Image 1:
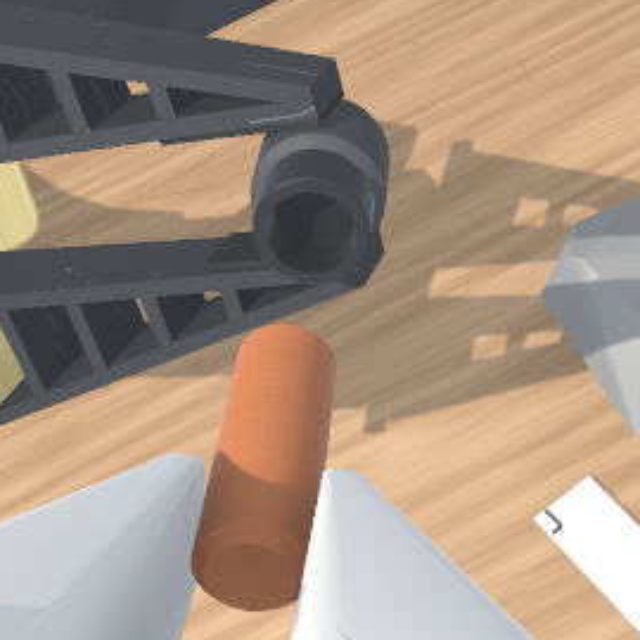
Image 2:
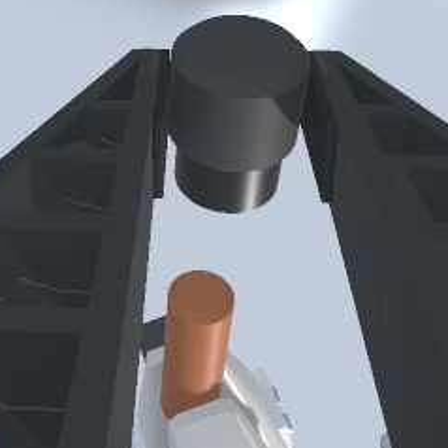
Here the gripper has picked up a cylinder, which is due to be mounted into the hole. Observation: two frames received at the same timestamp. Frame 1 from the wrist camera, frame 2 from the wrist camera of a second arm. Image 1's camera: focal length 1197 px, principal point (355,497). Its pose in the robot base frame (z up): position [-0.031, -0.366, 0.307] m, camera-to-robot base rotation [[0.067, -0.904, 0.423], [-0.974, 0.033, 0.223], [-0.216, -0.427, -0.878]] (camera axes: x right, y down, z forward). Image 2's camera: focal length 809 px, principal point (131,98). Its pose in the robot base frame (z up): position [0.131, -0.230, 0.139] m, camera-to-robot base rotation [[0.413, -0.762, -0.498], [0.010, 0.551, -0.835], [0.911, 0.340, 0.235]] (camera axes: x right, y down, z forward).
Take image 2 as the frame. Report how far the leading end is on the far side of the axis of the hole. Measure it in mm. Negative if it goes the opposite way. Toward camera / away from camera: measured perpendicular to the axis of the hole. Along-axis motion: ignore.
-0.9

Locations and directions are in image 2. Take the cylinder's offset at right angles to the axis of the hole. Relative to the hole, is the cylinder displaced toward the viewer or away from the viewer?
Toward the viewer

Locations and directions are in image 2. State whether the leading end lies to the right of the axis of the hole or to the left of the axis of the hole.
left

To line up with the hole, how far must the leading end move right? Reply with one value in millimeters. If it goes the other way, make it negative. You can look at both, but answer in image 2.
1.7

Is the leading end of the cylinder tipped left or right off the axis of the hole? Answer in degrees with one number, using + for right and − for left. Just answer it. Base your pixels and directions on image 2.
0

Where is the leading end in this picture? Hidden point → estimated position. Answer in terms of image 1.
(287,359)

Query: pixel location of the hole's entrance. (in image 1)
(311,233)

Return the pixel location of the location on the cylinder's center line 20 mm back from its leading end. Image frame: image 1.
(268,470)

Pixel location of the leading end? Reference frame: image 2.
(201,291)

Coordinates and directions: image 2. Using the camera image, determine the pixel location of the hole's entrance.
(225,177)

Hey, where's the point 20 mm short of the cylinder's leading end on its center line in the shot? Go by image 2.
(194,359)

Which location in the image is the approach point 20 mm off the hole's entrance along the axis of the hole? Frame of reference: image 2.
(215,264)

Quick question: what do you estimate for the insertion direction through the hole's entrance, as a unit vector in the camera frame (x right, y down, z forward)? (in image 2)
[0.02, -0.79, -0.62]

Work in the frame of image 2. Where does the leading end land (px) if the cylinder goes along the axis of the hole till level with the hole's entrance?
(213,180)

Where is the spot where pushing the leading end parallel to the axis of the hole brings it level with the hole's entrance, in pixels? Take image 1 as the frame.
(309,247)

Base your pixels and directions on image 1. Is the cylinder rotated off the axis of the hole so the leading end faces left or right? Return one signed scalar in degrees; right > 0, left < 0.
-1

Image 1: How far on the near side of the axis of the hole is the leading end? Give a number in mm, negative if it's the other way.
-2.0

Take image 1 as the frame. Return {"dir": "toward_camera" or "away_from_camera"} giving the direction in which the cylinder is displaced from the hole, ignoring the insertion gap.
{"dir": "away_from_camera"}
